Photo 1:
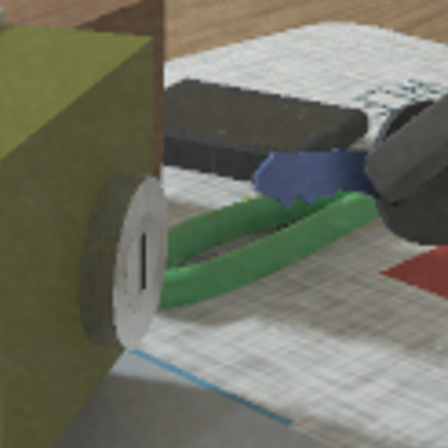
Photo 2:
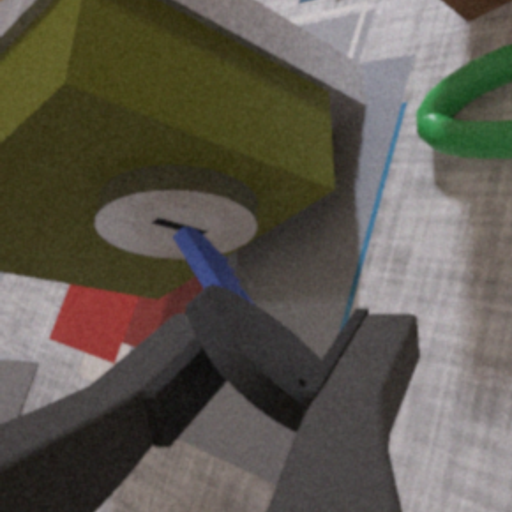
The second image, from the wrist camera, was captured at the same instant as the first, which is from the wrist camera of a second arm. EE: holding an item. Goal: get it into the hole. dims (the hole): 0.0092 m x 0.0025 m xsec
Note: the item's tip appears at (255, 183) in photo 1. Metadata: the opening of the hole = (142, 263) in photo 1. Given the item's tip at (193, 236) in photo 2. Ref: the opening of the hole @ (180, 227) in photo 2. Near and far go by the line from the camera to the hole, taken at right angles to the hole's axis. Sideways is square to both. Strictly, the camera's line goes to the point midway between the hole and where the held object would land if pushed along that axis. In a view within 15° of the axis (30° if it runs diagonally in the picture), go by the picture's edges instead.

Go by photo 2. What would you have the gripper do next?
Tilt the item's rear end 18.0° left and 30.4° away from the camera, pivoting on its tip. Roll it 19.3° counterclockwise, as seen from its rear end. Shift the item 2.0 mm left and 19.0 mm away from the camera. Then push it straight in.
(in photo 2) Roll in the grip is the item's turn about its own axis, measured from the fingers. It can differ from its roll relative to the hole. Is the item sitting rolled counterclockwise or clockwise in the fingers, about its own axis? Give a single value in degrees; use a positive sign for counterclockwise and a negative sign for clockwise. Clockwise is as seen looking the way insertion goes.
23.8
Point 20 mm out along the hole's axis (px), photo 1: (277, 281)
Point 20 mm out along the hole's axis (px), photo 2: (171, 331)
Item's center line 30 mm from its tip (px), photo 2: (271, 355)
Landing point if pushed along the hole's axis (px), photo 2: (197, 170)
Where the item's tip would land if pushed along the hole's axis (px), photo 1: (178, 174)
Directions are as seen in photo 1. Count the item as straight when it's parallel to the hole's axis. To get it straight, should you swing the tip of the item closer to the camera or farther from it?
farther
